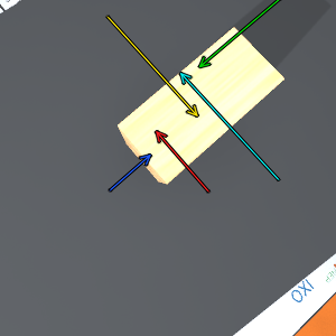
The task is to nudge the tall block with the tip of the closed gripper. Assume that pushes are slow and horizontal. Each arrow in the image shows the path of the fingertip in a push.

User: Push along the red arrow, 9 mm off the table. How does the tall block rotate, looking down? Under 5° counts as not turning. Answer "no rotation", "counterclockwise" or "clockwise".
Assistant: clockwise
